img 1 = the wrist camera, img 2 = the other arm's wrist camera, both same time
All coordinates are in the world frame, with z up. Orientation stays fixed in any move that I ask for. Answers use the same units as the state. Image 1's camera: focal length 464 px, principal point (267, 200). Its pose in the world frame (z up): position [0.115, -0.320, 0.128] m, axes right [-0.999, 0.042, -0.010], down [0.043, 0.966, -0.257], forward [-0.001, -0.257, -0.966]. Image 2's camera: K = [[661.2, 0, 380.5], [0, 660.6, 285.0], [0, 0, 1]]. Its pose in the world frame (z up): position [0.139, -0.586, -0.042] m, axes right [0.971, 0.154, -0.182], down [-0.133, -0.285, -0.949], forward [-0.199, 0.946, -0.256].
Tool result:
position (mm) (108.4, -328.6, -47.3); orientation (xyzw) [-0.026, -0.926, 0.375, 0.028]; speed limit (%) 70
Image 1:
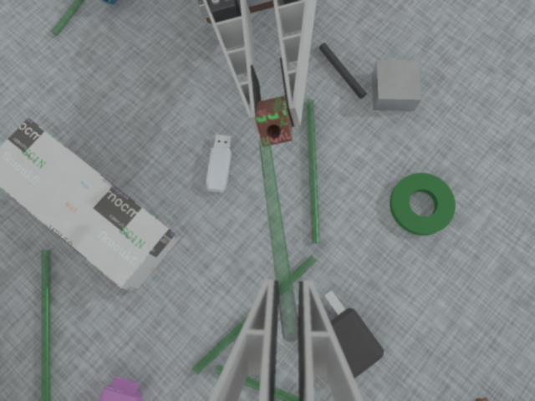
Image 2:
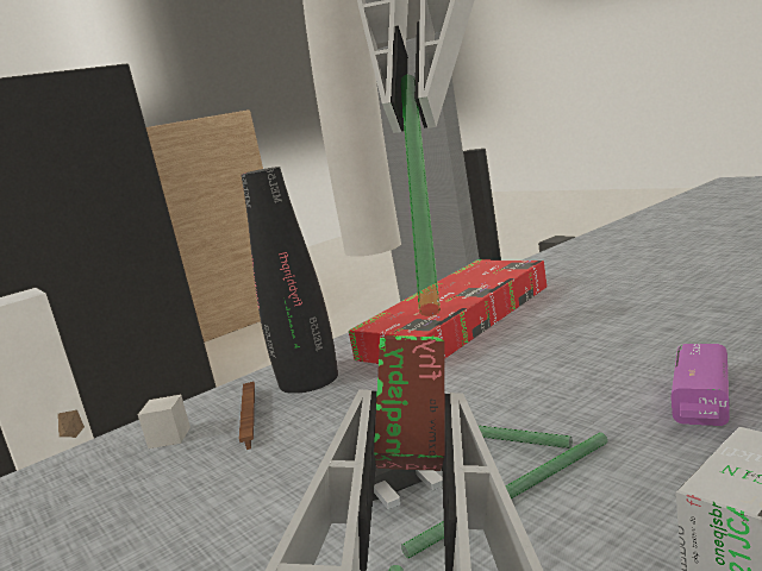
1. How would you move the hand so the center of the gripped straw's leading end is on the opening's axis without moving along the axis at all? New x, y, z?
(103.9, -329.6, -45.8)
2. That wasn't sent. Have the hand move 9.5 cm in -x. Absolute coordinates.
(13.4, -328.6, -47.3)
